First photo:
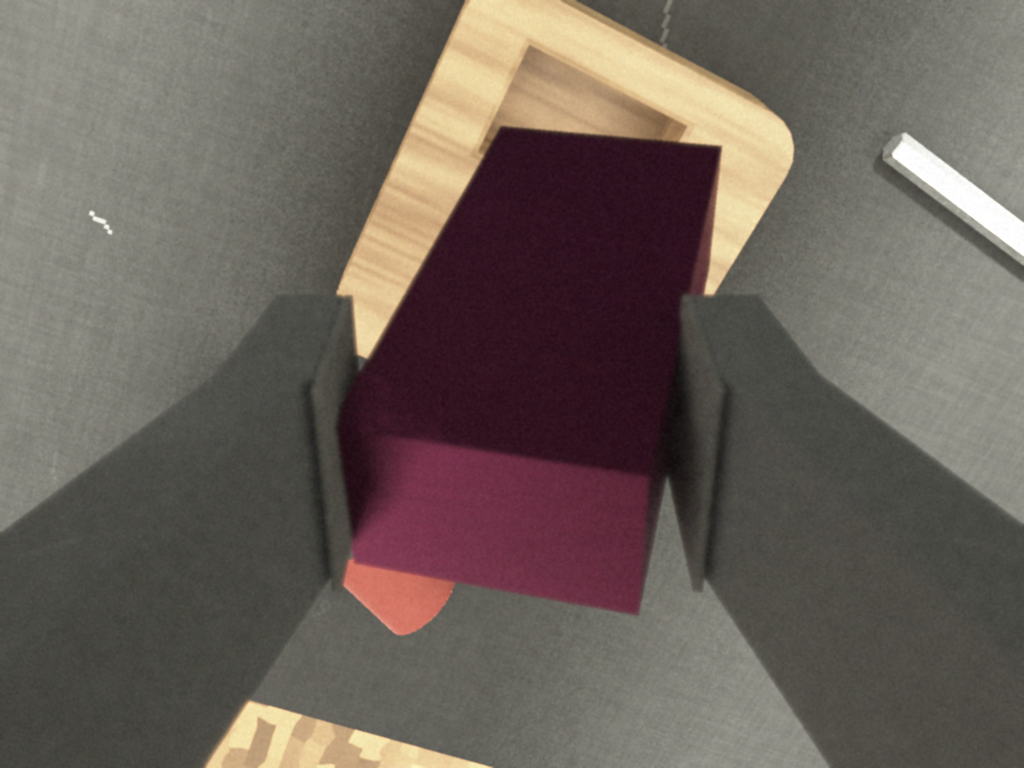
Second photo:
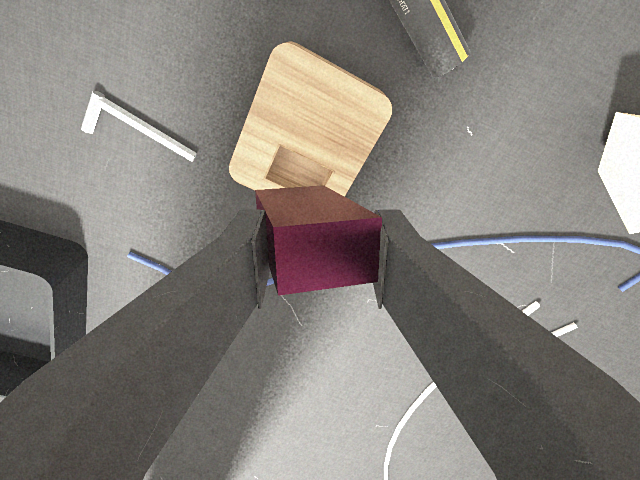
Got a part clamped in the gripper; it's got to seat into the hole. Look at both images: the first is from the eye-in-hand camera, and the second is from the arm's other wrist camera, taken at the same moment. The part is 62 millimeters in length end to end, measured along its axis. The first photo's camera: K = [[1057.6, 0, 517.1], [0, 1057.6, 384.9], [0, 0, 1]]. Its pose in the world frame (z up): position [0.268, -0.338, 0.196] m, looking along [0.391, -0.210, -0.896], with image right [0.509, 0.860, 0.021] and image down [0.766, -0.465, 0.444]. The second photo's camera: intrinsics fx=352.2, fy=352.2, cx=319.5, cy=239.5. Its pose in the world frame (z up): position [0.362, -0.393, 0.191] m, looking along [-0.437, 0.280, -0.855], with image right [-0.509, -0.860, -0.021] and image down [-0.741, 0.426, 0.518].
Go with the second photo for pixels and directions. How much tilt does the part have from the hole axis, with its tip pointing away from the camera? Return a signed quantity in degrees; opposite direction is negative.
17.2
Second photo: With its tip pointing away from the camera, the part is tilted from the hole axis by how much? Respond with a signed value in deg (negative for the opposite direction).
17.2
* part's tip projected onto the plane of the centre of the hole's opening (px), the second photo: [298, 177]
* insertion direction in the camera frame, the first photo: [-0.02, -0.44, 0.90]
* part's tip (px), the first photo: [607, 199]
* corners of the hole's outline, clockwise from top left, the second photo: [279, 145], [333, 172], [316, 202], [264, 179]
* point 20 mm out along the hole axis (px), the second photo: [295, 190]
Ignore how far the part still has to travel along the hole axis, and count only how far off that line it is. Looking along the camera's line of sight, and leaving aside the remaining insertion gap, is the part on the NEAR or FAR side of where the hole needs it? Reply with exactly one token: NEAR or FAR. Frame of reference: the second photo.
FAR
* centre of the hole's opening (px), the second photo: [298, 175]
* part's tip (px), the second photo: [291, 209]
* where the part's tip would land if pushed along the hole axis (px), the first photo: [585, 135]
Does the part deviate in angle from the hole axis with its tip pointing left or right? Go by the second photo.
left
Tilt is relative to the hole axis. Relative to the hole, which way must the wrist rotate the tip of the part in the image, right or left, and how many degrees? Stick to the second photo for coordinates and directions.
Right, 12.0 degrees
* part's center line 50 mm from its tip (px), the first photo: [517, 442]
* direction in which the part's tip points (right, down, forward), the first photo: [0.25, -0.63, 0.74]
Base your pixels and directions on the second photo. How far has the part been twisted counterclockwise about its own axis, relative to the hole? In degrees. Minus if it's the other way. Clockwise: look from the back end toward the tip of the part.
26.4
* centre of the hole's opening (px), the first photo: [582, 140]
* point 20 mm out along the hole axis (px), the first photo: [592, 171]
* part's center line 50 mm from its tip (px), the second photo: [319, 243]
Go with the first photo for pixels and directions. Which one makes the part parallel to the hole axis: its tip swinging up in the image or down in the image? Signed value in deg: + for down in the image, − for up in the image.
13.7
